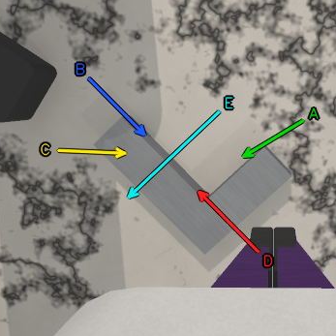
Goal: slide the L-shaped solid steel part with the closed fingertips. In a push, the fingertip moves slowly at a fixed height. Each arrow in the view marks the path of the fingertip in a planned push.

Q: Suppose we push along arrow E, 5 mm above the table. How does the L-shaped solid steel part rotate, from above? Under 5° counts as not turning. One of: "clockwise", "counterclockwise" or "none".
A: counterclockwise
